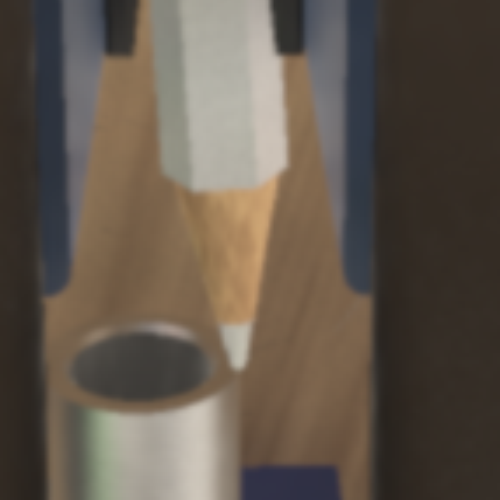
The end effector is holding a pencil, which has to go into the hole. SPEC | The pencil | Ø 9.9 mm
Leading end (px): (238, 365)
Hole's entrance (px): (140, 360)
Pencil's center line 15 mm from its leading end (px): (226, 187)
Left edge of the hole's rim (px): (70, 361)
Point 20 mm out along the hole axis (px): (136, 131)
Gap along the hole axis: 1 mm
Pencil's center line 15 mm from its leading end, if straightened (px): (237, 190)
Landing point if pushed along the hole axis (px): (238, 378)

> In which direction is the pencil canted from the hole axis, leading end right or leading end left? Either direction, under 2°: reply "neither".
Right

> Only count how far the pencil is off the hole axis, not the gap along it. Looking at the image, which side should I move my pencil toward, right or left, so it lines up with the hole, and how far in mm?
Left, 8 mm

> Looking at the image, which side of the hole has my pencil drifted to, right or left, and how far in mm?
Right, 8 mm

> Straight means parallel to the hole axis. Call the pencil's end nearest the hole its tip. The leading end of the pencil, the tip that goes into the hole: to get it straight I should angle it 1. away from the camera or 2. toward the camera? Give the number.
1

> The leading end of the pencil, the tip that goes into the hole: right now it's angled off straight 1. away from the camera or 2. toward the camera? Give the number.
2

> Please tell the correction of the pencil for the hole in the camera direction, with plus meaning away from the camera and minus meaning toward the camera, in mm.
+3 mm

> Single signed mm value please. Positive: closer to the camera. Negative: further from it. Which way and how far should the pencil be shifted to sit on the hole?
-3
